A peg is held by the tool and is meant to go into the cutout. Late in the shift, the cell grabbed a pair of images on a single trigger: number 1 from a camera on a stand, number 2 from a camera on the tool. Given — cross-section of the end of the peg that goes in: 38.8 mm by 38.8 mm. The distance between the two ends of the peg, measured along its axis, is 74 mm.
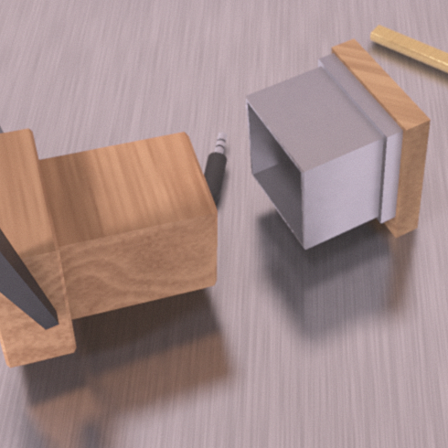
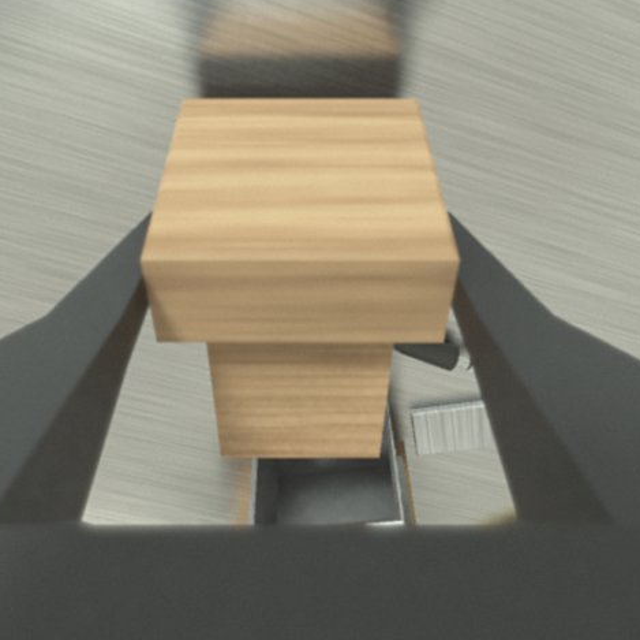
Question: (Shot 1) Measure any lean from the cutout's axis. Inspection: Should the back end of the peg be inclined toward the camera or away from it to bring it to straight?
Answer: The back end should be inclined 2° toward the camera.
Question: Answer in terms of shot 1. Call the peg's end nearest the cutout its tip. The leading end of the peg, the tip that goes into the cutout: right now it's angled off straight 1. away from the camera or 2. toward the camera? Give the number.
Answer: 2
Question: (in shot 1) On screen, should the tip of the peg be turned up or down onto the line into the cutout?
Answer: up
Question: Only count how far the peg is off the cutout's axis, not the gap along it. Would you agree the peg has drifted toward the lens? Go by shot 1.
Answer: Yes
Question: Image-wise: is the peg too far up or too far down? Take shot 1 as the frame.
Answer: Too far down
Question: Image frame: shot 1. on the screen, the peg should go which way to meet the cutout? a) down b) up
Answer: b
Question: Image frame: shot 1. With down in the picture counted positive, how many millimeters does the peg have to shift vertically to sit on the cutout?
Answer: -1 mm
